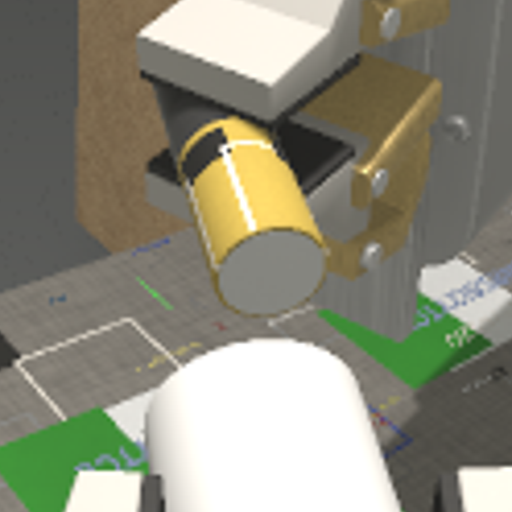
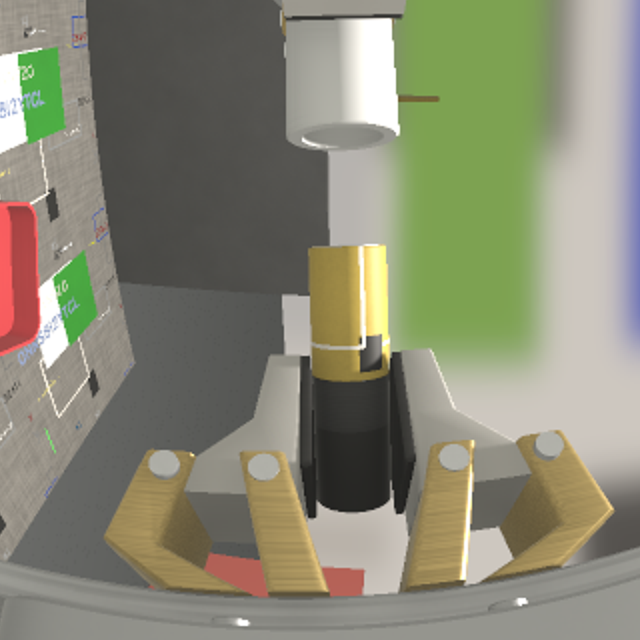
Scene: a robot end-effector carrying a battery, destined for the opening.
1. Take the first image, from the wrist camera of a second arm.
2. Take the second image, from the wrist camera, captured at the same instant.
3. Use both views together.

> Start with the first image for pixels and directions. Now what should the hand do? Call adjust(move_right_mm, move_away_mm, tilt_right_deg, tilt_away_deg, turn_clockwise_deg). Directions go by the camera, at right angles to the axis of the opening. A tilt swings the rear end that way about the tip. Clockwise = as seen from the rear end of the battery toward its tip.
adjust(-6.1, -1.4, 3, 0, 0)
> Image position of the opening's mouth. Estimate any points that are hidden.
[252, 416]
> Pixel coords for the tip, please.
[272, 274]
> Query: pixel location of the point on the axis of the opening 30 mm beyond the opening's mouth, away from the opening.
[210, 237]
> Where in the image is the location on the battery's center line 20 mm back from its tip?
[236, 178]
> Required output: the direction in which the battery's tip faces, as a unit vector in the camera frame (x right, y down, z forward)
[0.23, 0.50, -0.84]
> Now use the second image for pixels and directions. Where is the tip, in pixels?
[347, 245]
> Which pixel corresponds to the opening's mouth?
[342, 138]
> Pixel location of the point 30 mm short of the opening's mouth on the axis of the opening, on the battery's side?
[348, 288]
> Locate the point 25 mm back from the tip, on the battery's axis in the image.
[350, 378]
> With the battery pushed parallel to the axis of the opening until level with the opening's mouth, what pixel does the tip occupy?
[342, 129]
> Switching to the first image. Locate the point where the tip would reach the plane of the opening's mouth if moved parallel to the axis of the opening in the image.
[311, 409]
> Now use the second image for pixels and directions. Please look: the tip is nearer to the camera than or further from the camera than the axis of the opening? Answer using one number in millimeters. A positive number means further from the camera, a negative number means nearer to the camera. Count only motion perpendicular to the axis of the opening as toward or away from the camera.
-6.3
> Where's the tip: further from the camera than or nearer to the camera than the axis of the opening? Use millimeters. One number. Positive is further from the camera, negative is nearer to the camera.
-6.3
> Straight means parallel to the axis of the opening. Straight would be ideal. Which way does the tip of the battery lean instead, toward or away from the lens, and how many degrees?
Toward the lens, 3.1°
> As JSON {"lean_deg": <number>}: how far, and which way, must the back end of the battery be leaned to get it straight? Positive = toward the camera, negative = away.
{"lean_deg": 3.1}
